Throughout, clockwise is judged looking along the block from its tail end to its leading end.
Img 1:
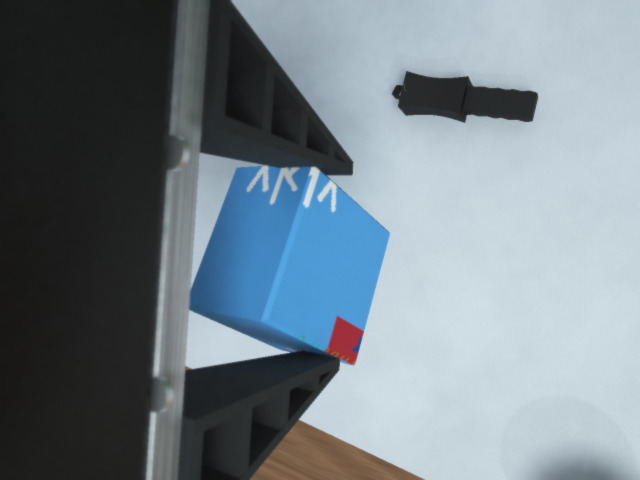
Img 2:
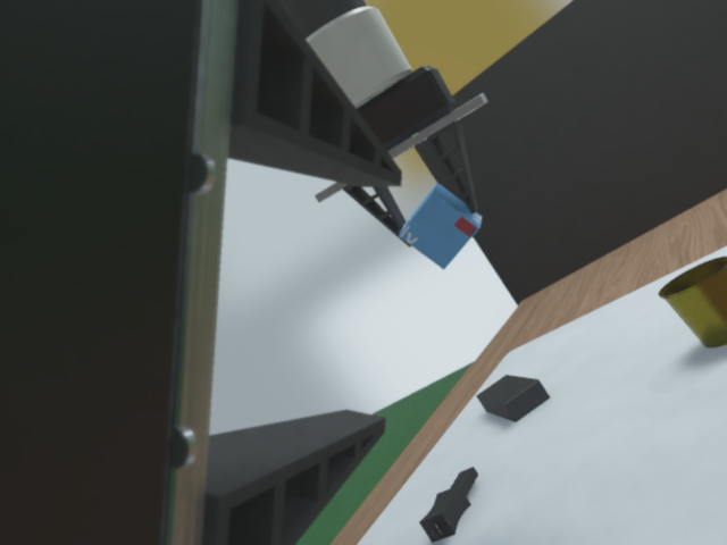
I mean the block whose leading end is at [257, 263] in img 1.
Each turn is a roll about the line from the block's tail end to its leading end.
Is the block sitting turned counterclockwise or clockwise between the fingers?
Clockwise
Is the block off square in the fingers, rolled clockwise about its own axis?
Yes
